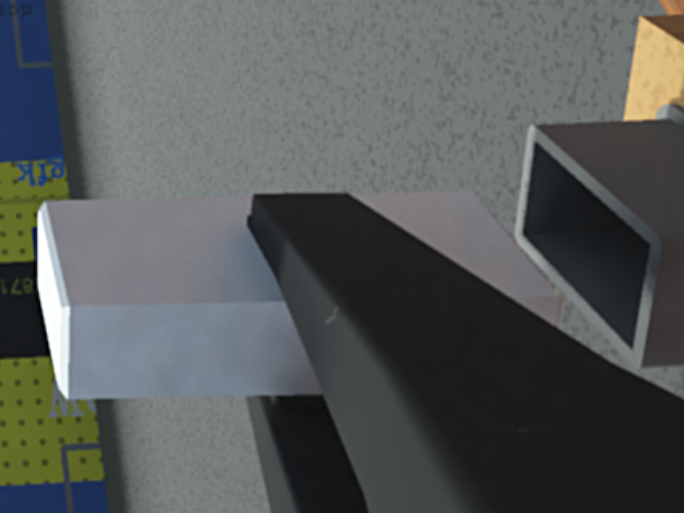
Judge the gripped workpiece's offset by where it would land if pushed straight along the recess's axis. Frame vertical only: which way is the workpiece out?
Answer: Toward the bottom

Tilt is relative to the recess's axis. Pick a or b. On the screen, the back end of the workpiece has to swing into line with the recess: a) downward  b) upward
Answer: a

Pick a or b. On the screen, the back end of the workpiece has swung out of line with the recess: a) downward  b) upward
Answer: b

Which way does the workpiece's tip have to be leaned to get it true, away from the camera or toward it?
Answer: Away

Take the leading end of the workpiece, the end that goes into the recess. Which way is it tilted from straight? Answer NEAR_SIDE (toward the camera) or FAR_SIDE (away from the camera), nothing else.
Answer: NEAR_SIDE

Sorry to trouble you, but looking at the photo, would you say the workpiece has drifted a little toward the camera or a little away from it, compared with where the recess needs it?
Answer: away
